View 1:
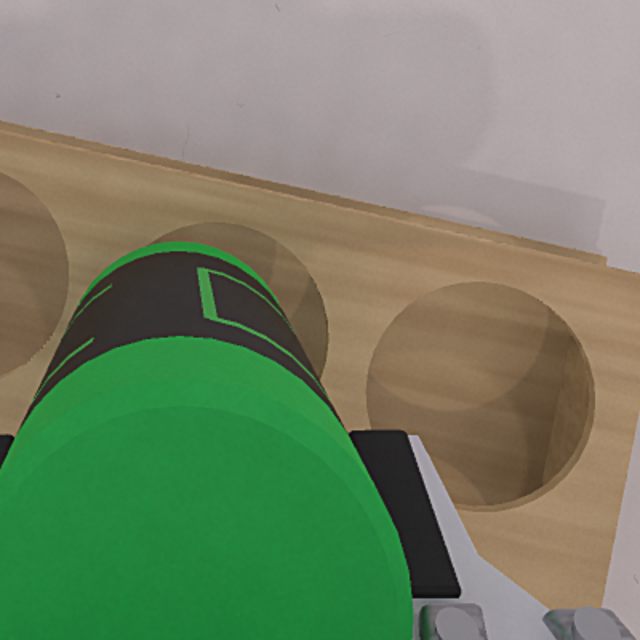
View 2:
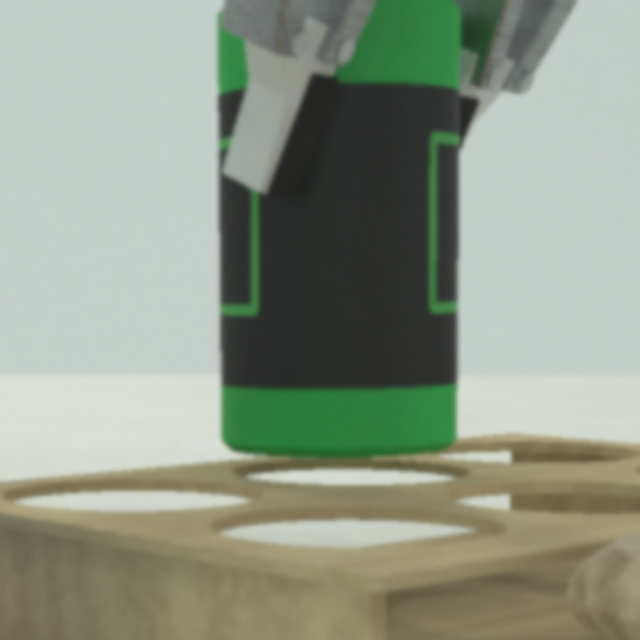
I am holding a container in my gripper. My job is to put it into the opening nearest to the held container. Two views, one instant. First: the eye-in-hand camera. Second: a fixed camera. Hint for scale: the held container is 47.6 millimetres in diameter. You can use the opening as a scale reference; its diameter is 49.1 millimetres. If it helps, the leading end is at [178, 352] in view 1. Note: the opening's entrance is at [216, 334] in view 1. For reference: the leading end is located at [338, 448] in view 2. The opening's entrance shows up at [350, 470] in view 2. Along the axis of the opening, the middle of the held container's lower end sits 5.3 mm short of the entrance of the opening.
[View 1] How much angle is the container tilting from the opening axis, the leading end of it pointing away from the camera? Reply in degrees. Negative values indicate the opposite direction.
1
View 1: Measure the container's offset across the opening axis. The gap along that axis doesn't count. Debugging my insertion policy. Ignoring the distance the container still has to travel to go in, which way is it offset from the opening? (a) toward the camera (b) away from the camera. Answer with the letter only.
b
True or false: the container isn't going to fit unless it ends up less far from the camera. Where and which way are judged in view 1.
True
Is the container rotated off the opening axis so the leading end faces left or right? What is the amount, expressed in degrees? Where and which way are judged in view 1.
left, 1°
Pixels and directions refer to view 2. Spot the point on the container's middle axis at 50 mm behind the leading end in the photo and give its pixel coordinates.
[338, 197]
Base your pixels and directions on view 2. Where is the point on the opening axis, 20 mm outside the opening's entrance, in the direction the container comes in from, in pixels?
[351, 373]
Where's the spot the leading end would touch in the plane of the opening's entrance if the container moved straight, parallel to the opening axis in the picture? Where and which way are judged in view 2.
[338, 475]
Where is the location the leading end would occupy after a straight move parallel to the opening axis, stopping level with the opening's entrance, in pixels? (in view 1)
[178, 344]
